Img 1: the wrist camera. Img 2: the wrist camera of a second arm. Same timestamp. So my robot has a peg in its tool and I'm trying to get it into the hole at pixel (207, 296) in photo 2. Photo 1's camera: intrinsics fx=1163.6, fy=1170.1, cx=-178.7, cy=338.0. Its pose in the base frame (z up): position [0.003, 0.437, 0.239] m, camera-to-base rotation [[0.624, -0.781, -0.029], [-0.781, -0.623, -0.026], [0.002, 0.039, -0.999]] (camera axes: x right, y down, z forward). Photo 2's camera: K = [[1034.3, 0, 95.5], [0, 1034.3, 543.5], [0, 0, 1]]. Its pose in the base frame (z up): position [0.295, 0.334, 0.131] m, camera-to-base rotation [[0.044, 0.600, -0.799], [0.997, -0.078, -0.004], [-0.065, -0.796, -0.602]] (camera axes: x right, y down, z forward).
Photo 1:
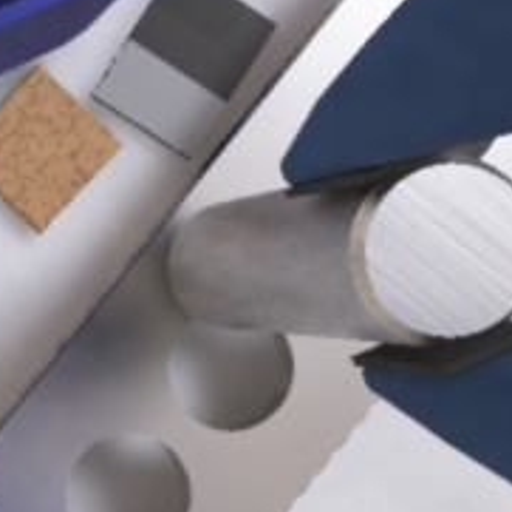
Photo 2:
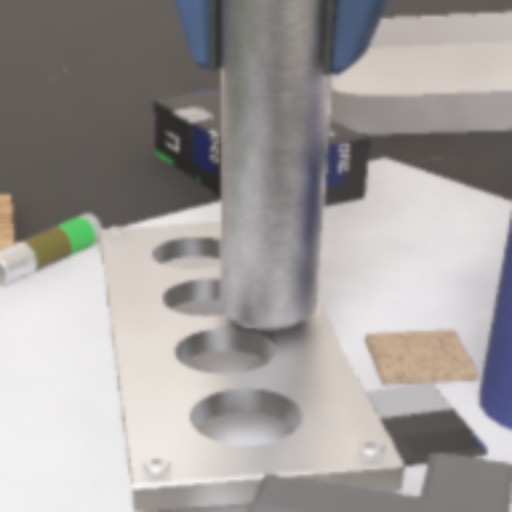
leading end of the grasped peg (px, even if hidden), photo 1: (228, 265)
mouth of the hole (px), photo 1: (231, 368)
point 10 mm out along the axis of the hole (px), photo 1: (250, 372)
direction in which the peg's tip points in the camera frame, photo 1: [0.00, -0.04, 1.00]
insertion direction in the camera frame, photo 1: [0.00, -0.04, 1.00]
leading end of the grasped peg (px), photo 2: (268, 310)
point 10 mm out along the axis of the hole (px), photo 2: (207, 260)
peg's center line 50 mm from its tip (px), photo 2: (276, 99)
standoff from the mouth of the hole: 1.5 mm
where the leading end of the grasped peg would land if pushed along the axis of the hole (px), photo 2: (267, 316)
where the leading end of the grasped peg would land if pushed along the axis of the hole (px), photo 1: (225, 265)
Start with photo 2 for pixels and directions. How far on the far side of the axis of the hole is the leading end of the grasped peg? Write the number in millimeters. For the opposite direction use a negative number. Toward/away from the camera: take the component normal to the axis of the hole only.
-12.2
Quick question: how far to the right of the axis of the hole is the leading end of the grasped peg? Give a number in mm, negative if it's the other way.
15.3
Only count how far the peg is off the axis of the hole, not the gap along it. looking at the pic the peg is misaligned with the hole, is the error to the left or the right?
to the right
